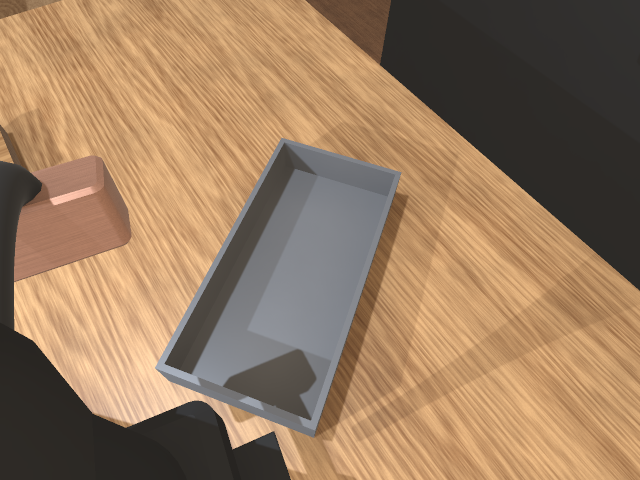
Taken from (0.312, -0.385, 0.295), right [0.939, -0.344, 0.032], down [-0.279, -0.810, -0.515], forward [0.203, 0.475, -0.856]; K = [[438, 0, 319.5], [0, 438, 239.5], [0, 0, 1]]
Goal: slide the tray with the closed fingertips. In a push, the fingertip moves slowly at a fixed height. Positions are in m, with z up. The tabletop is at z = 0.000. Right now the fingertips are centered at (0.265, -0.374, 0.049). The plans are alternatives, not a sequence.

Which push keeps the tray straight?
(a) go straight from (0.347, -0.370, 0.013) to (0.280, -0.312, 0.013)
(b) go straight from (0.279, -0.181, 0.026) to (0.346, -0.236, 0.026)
(b)

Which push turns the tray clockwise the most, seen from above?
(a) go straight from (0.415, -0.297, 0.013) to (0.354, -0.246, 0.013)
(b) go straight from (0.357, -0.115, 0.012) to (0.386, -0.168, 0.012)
(b)

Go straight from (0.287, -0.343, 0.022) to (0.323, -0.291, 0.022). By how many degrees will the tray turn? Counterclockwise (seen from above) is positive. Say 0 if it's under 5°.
0

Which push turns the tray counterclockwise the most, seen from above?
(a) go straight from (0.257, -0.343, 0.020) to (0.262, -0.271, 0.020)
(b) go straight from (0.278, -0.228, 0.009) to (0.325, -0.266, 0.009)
(b)

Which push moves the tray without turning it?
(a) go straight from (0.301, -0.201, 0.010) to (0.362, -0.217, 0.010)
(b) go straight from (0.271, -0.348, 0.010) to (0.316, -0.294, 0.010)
(b)

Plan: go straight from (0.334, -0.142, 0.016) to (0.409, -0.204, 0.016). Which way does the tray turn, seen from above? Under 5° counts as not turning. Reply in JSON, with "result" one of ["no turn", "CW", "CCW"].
{"result": "CW"}

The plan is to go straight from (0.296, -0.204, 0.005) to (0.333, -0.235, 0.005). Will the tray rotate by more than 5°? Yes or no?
No

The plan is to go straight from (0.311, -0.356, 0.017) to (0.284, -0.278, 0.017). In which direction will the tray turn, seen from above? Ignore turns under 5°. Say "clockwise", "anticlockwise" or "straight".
clockwise
